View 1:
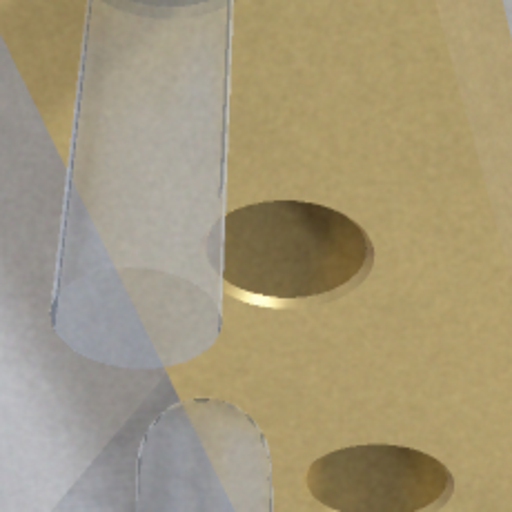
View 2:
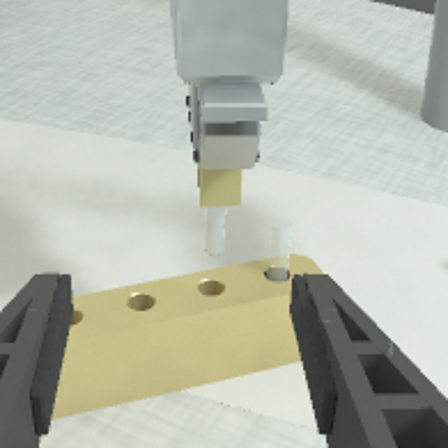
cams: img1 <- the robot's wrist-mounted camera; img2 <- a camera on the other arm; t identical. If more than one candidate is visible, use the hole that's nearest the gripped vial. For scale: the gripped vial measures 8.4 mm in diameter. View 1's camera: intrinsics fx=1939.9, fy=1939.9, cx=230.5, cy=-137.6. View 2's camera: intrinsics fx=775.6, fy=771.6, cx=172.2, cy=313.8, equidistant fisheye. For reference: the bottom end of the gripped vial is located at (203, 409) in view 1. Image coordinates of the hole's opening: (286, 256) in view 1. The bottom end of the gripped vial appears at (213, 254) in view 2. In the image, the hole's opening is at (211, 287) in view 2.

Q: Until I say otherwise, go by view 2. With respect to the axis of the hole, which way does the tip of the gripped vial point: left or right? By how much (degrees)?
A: Left, 0.3 deg
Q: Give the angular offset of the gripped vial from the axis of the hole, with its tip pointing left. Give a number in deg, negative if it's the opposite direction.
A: +0.3
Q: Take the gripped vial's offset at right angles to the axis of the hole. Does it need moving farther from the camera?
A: No.
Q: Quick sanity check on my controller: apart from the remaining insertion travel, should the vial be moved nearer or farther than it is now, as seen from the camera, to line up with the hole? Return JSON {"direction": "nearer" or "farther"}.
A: {"direction": "nearer"}
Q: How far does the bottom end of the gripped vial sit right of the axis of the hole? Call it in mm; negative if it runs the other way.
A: +0.6
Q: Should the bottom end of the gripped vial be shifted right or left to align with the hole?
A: Left
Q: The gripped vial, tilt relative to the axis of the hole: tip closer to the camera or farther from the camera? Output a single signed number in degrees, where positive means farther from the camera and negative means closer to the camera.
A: +2.3
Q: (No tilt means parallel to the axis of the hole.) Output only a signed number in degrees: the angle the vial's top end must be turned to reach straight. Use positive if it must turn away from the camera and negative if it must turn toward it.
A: 2.3
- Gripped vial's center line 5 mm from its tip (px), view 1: (204, 479)
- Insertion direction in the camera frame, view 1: [0.03, -0.67, 0.75]
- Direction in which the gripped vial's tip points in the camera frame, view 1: [-0.01, -0.66, 0.75]
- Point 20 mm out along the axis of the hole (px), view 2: (212, 248)
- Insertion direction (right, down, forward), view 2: [0.01, 0.77, 0.64]
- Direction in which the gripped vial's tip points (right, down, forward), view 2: [0.00, 0.74, 0.67]
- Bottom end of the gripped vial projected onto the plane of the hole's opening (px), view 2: (212, 279)
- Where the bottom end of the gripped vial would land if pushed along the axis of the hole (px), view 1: (211, 243)
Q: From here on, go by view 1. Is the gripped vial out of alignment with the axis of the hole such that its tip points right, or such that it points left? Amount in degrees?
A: Left, 2.3 deg
